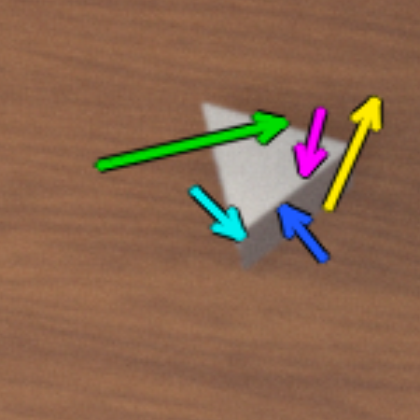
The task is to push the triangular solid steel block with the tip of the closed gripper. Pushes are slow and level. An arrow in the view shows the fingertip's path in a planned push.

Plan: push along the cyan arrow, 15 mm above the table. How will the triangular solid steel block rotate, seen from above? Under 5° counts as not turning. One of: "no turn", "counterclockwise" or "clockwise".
counterclockwise
